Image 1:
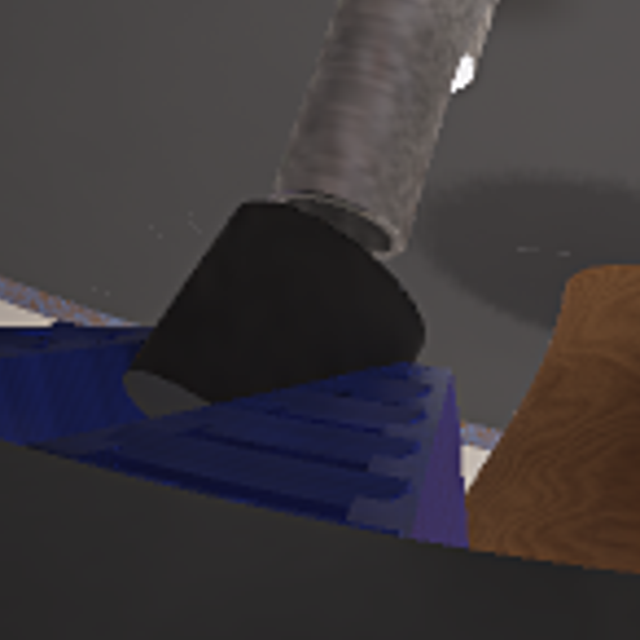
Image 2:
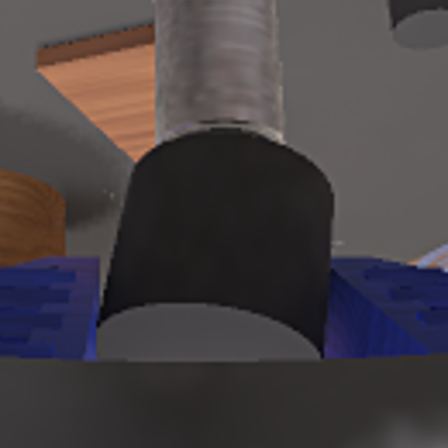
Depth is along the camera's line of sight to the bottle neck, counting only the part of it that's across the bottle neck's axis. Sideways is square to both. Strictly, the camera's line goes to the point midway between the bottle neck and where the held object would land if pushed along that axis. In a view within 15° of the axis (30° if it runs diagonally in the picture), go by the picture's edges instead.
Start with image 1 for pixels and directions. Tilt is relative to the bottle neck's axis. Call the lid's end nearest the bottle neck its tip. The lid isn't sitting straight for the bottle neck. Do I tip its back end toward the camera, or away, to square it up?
Away
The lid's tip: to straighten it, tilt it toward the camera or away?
Toward, by 5.9°.
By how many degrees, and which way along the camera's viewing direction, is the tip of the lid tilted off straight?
5.9° away from the camera
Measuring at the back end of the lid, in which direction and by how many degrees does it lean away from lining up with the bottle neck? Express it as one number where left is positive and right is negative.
+15.6°
